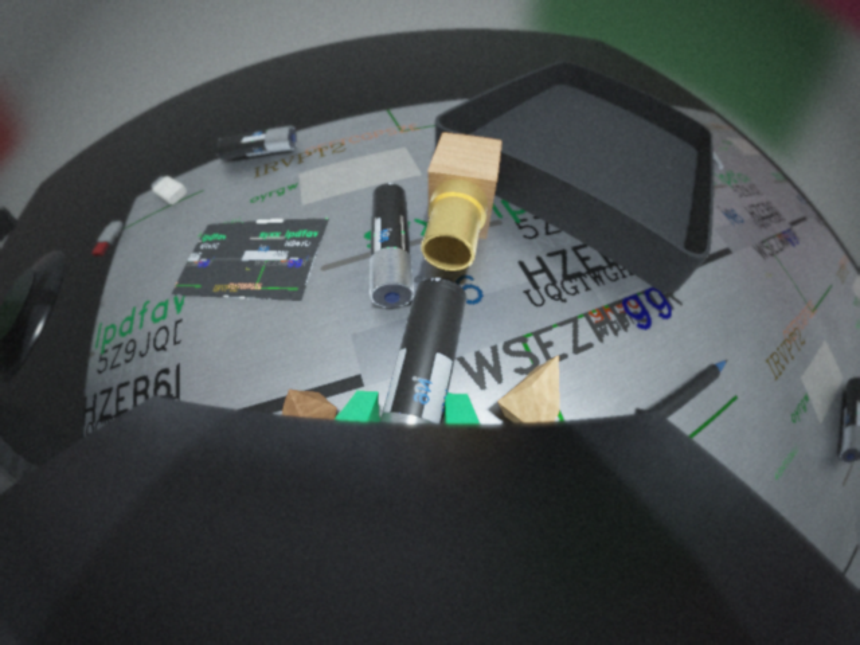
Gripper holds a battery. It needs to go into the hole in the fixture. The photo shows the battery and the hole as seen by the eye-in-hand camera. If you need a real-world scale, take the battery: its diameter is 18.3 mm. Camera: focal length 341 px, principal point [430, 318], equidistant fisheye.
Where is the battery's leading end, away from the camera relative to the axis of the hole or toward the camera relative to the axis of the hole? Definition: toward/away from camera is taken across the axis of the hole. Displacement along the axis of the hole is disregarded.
Toward
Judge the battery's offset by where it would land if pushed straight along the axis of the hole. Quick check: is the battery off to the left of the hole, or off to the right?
It's off to the right.
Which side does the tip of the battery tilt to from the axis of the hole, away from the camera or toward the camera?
Toward
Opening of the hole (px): [447, 253]
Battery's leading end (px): [441, 292]
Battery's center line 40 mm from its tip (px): [415, 402]
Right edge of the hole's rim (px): [470, 258]
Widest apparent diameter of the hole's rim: 48 px
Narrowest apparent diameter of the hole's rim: 31 px
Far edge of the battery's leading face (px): [438, 305]
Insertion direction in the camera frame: [0.21, -0.84, 0.50]
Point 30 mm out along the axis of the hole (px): [432, 316]
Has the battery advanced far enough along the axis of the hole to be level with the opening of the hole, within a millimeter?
No
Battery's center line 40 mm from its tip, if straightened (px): [416, 400]
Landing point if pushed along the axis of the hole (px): [452, 247]
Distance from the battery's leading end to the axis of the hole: 4 mm
